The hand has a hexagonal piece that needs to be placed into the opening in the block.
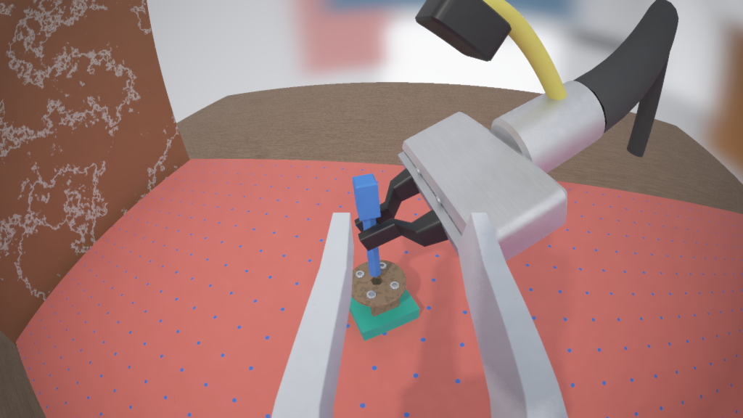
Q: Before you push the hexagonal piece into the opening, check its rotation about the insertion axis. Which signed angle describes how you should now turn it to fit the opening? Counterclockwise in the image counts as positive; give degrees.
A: +12°
